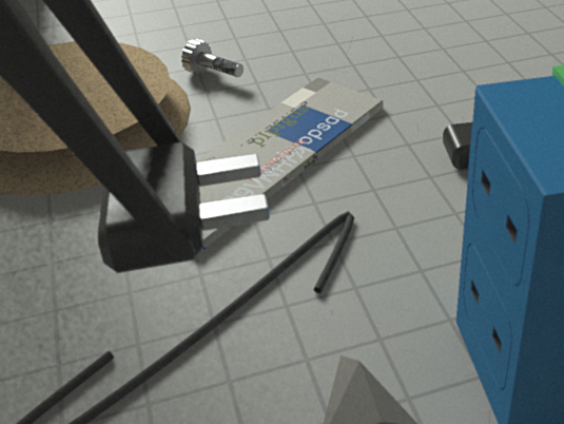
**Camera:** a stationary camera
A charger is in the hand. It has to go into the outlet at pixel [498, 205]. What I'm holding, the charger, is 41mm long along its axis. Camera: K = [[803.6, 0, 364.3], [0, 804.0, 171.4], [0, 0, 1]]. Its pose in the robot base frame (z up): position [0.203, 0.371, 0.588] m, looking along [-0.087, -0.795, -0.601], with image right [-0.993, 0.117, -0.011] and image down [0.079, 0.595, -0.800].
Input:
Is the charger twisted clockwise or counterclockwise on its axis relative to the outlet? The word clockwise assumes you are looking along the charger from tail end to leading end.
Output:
Counterclockwise
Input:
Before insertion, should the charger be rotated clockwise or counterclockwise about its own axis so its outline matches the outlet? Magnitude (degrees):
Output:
6.4° clockwise
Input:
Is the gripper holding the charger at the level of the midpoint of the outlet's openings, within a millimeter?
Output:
No
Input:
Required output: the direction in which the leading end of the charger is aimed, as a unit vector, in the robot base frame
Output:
[-0.99, -0.10, 0.02]
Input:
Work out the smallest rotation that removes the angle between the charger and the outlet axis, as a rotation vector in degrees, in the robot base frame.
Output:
[0, -1, 0]
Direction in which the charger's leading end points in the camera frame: [0.98, -0.16, 0.15]
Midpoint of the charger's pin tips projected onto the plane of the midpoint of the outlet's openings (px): x=501, y=151
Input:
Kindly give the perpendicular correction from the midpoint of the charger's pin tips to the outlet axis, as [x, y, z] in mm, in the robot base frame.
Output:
[-0.2, 1.6, -18.3]
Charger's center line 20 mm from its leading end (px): x=188, y=197
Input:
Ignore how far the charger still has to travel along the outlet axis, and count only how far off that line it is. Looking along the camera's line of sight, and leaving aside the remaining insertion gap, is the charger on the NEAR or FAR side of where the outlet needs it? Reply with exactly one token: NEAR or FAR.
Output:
NEAR
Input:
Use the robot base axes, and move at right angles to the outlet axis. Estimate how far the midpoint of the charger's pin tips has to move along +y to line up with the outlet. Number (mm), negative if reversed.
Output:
+1.6
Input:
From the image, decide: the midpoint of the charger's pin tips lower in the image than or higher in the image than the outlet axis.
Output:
Higher
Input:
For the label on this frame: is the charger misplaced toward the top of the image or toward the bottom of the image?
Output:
Top
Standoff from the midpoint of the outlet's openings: 67.7 mm
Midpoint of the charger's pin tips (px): x=263, y=185
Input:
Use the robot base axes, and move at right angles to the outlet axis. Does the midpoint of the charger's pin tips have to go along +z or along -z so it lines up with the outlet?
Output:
-z
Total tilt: 1.4°
